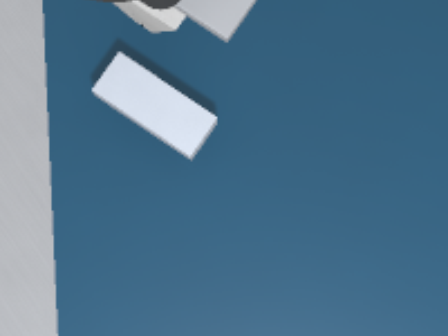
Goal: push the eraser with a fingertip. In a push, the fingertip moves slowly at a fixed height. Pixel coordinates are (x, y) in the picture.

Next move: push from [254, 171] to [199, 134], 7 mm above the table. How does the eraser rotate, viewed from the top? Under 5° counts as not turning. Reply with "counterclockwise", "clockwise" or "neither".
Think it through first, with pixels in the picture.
In the picture, it goes mostly left.
The center of mass is at [155, 106].
The push's line passes through the center of mass.
Pushing left, through the center of mass, slides it with almost no turn.
Answer: neither
